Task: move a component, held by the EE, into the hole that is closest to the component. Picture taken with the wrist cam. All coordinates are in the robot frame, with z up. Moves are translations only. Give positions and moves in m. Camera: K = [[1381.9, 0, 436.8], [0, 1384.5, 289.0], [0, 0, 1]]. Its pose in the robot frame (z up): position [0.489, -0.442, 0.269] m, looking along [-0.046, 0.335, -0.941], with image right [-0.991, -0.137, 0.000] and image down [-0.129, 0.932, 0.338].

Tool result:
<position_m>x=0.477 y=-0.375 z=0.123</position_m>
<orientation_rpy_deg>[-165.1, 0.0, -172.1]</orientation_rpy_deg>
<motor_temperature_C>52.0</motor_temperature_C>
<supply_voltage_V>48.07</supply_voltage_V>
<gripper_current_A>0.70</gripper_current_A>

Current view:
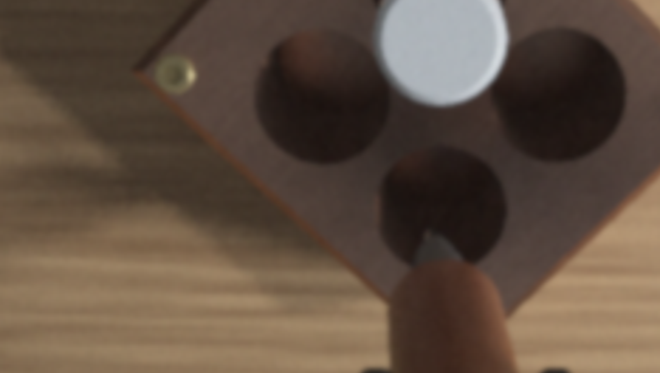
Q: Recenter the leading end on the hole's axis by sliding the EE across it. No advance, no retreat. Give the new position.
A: x=0.476 y=-0.376 z=0.123
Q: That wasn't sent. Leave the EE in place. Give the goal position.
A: x=0.477 y=-0.375 z=0.123
